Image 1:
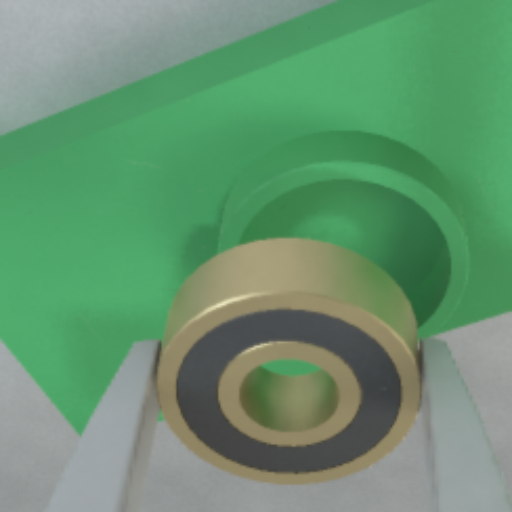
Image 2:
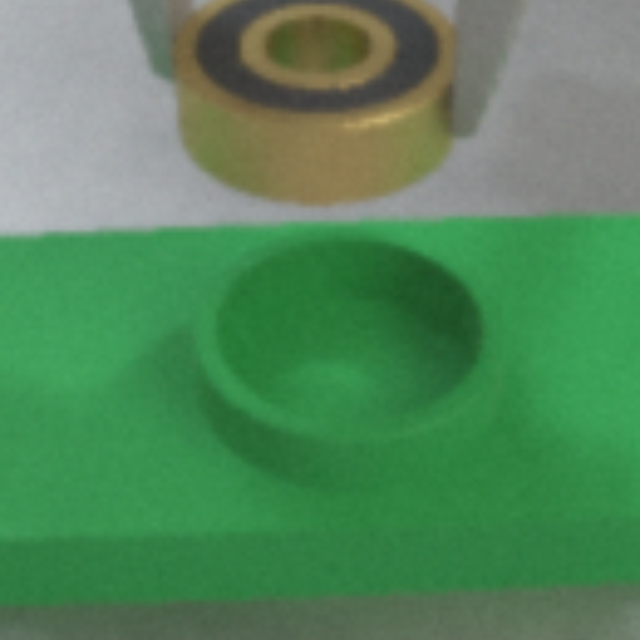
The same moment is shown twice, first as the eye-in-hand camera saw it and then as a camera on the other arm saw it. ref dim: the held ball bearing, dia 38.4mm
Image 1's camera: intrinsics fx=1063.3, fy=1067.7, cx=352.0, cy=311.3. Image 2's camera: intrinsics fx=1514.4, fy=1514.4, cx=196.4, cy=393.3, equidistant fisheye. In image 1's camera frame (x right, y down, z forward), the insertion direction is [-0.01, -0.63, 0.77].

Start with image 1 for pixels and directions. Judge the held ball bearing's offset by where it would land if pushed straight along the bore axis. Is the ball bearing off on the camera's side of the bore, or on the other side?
the camera's side
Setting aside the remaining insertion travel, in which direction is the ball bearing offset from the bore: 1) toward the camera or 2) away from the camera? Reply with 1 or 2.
1
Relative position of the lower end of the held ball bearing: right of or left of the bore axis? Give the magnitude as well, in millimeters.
8.1 mm left
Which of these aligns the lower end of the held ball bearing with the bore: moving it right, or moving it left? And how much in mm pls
8.1 mm right
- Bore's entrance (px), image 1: (343, 271)
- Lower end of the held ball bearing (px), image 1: (292, 340)
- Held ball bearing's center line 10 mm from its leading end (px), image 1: (289, 385)
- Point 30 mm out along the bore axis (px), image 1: (343, 387)
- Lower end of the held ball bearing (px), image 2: (318, 119)
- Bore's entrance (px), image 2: (350, 324)
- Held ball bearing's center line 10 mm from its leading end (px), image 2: (317, 58)
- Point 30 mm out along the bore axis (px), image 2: (352, 156)
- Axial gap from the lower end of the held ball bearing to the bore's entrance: 28.5 mm
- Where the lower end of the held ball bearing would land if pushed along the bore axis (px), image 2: (318, 276)
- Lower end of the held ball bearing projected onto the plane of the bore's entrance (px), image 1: (298, 233)
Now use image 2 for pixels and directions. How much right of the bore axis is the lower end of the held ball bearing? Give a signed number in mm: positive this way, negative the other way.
-4.6
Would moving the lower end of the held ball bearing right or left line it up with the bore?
Right
